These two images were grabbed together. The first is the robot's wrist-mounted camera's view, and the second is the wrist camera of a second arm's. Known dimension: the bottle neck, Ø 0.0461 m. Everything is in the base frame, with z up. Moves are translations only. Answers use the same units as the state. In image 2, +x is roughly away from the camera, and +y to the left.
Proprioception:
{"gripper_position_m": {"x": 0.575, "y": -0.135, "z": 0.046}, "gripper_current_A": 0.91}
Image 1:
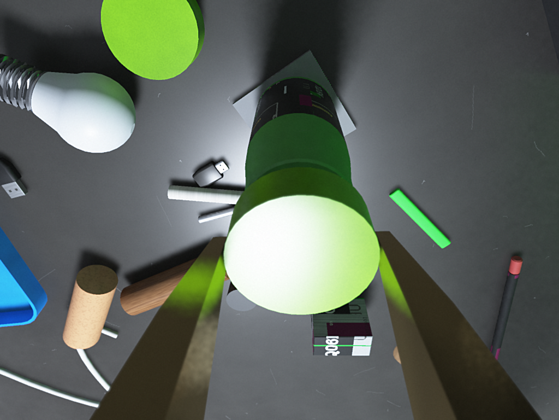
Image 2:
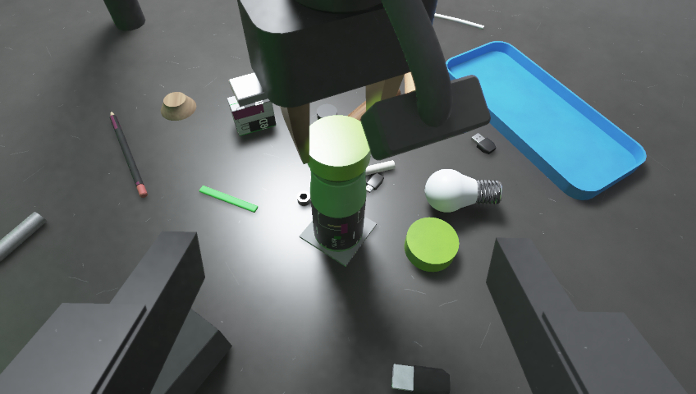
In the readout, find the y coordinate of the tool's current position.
-0.135

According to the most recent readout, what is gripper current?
0.91 A

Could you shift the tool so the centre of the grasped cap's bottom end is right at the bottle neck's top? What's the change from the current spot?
{"x": 0.000, "y": 0.000, "z": -0.011}

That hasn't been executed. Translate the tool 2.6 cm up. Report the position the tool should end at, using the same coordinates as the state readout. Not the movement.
{"x": 0.575, "y": -0.135, "z": 0.072}
